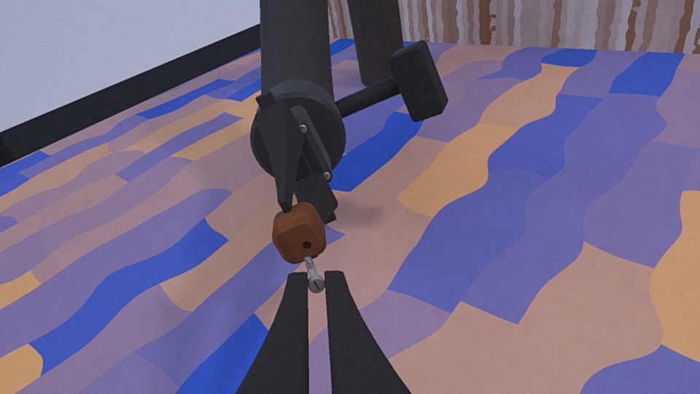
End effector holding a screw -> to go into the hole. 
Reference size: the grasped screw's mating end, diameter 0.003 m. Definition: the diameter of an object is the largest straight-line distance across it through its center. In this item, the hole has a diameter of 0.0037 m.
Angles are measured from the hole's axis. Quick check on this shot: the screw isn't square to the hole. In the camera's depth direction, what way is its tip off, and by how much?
Away from the camera, 7°

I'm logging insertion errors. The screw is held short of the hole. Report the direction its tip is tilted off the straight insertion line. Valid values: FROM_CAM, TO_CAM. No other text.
FROM_CAM

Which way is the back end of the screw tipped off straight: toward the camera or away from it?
The back end is tipped toward the camera.

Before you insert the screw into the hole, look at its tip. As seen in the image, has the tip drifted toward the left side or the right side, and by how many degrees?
The left side, 7 degrees

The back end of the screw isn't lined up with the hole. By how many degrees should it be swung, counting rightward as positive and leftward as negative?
-7°

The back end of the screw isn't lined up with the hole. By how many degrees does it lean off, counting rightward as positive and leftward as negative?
+7°

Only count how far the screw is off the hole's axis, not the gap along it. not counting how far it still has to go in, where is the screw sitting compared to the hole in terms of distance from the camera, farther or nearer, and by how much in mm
nearer, 3.8 mm

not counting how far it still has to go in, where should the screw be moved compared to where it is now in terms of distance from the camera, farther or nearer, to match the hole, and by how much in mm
farther, 3.8 mm

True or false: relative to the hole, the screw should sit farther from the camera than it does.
True
